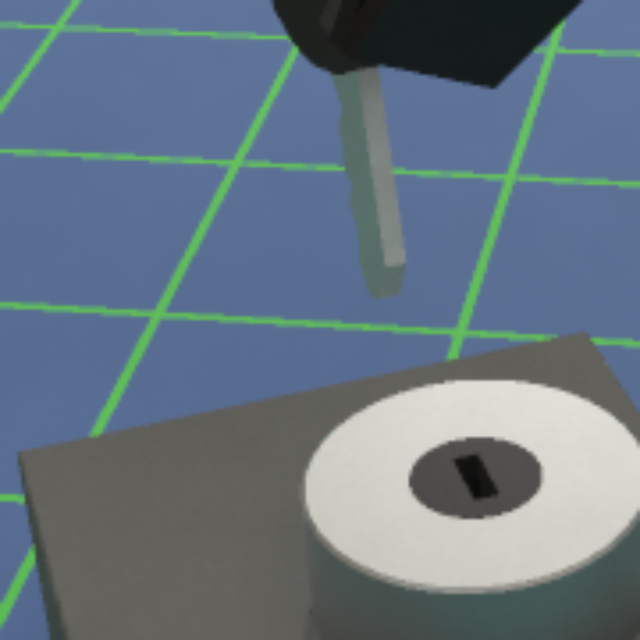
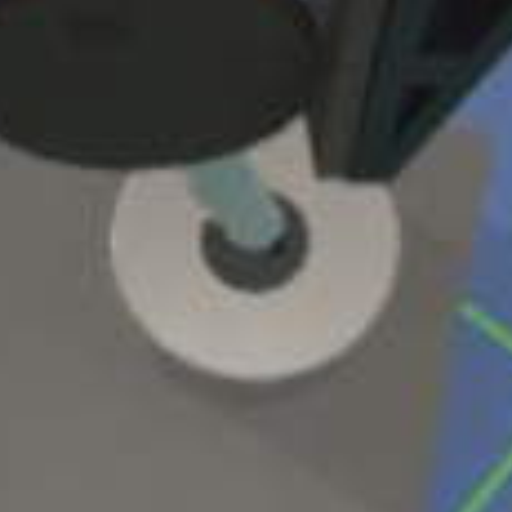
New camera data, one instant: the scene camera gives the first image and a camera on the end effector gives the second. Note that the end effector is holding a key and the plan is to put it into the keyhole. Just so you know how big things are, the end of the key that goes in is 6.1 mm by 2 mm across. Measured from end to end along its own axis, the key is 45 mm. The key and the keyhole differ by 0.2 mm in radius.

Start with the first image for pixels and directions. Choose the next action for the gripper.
Tilt the key's back end 4° to the right and 21° toward the viewer, pivoting on its leading end. Twist it 13° clockwise, as seen from its back end. Shift the key 6.9 mm to the right and 2.0 mm away from the viewer. Then slide it straight in.
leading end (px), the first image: (384, 295)
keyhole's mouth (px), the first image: (476, 477)
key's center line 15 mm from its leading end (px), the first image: (359, 121)
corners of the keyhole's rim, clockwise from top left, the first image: (452, 459), (477, 454), (499, 495), (474, 501)
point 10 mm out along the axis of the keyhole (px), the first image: (471, 386)
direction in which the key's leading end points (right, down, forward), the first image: [0.12, 0.97, 0.21]
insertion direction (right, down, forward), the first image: [0.02, 0.84, 0.54]
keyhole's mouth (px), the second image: (254, 240)
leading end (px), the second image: (258, 239)
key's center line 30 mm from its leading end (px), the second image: (145, 84)
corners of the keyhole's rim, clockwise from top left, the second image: (227, 224), (286, 235), (282, 256), (223, 244)
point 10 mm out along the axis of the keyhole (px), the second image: (262, 209)
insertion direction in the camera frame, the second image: [0.08, 0.17, 0.98]
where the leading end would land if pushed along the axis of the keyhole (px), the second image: (243, 302)
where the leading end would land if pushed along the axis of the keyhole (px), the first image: (399, 495)
